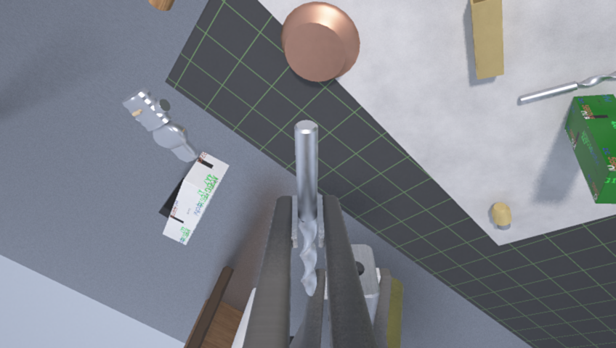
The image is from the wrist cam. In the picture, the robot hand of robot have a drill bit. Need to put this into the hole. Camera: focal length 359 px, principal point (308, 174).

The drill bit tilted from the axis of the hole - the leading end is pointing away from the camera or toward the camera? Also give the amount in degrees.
0 degrees
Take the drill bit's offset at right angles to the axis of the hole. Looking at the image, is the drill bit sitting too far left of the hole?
Yes
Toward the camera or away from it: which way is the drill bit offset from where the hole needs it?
Toward
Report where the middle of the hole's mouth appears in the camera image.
(355, 268)
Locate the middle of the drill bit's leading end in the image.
(308, 289)
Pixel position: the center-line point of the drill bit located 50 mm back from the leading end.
(307, 217)
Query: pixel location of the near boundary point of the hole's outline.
(355, 276)
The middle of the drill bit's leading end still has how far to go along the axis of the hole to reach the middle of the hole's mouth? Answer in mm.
5 mm
